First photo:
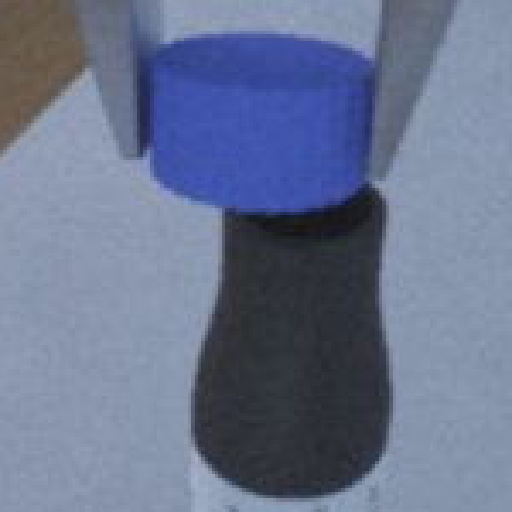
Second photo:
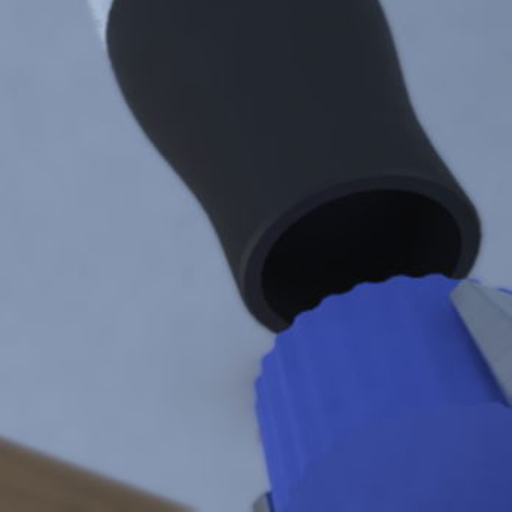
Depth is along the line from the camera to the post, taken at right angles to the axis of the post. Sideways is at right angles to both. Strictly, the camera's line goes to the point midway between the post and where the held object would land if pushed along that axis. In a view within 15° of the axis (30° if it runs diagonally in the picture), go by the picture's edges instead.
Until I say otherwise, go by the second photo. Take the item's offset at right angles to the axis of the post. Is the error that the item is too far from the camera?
Yes
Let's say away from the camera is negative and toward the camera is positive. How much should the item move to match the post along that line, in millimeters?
+8.9 mm
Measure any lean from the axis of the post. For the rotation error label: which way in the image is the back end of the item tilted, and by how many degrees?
Left, 5.5°
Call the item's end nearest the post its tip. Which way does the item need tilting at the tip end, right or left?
Left
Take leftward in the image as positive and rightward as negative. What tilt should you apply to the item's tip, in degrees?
5.5°
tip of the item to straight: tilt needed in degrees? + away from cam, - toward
-7.5°
